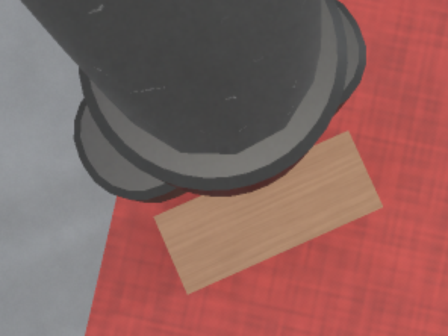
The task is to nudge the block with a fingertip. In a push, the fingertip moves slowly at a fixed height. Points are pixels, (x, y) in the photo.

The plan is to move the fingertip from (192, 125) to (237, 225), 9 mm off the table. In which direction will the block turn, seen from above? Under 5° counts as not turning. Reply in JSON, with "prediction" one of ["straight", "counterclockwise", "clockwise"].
{"prediction": "counterclockwise"}
